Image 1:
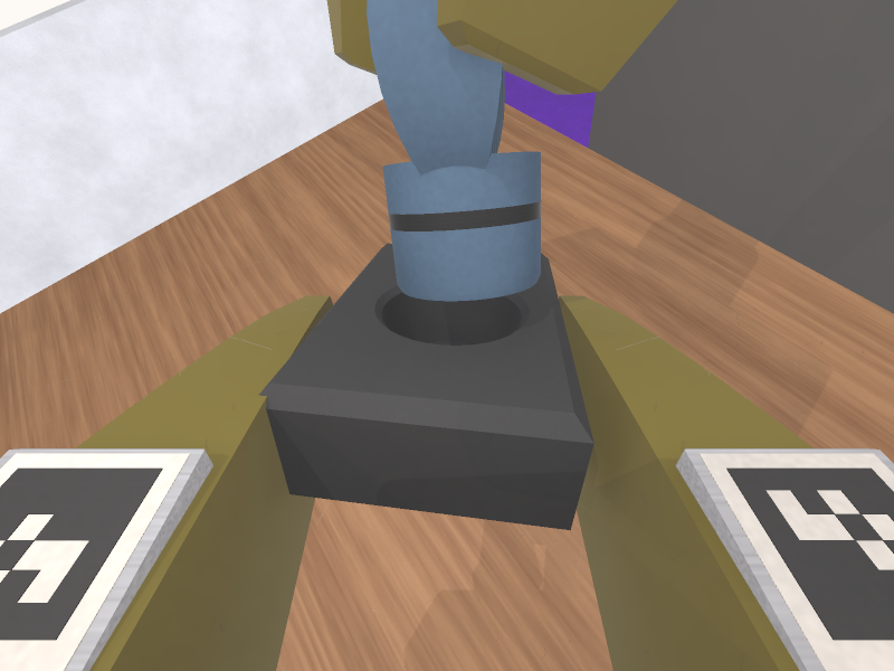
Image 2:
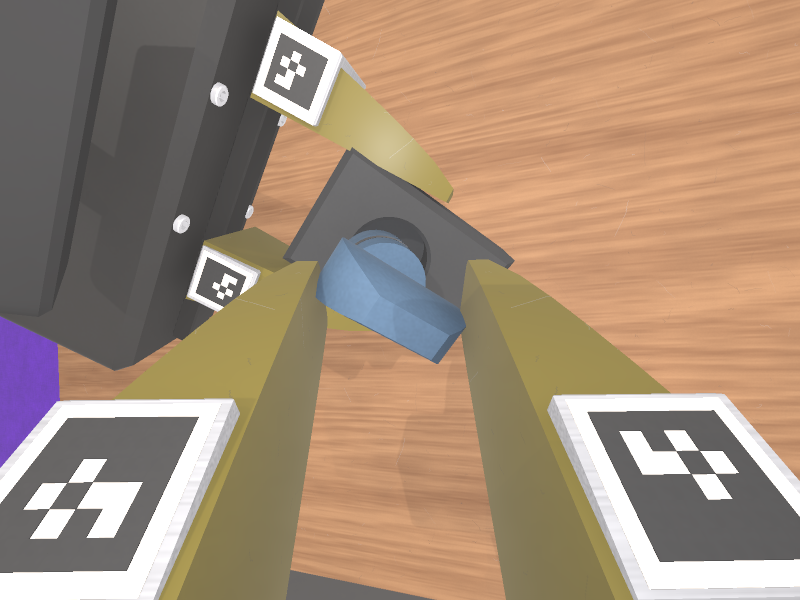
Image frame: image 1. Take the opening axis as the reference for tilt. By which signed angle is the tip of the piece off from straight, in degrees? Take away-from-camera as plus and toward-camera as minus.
-9°
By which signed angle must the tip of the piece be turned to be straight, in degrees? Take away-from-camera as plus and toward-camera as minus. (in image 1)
+9°
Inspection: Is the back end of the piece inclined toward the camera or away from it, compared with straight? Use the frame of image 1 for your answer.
The back end is inclined 9° away from the camera.
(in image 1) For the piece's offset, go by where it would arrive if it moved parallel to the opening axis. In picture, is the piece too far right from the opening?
Yes
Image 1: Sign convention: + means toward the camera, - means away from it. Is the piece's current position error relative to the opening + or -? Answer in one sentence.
The error is +.
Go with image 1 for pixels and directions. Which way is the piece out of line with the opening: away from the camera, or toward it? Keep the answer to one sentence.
It is out of line toward the camera.
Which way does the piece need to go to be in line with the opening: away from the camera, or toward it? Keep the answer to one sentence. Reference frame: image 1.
It needs to go away from the camera.
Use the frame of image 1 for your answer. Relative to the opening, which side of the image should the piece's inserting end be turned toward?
Left
